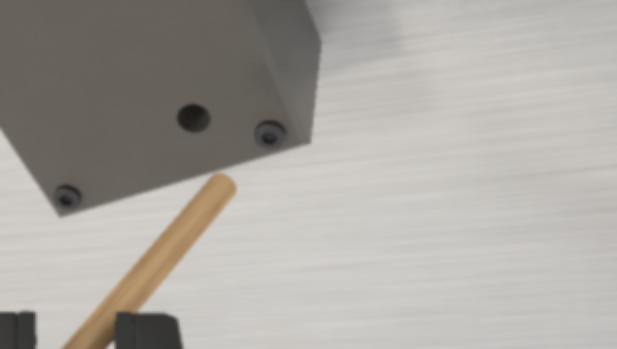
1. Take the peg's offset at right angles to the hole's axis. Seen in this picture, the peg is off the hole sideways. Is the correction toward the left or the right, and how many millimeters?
Toward the left, 7.1 mm

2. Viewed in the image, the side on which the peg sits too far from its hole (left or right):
Right

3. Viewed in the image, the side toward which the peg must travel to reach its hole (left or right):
Left

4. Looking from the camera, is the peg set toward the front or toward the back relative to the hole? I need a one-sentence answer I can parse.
It is set toward the front.

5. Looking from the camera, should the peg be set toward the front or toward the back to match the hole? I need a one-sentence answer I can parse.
It should be set toward the back.

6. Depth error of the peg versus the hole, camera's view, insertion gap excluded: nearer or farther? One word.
nearer

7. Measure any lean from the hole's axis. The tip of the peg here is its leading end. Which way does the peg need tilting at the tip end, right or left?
Left

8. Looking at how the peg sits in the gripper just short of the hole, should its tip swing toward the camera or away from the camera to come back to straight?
Its tip should swing 2° away from the camera.

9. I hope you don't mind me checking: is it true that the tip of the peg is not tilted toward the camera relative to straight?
No
